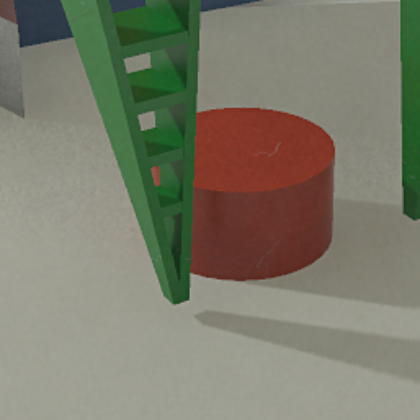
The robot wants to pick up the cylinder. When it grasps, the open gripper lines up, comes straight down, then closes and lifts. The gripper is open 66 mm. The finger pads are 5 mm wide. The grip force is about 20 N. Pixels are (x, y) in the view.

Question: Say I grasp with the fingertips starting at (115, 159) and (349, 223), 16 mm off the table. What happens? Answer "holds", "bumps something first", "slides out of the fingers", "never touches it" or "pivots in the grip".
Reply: holds
